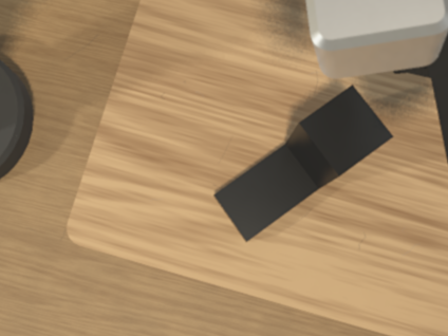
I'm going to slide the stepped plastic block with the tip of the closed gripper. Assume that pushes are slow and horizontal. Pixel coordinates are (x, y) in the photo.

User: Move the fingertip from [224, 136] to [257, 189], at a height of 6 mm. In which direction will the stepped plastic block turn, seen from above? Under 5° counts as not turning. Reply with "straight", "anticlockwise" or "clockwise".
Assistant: anticlockwise

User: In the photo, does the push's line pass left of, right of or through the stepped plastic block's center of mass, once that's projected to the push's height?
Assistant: Left of it

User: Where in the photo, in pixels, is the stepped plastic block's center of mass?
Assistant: [319, 152]

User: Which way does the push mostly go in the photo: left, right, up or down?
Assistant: down
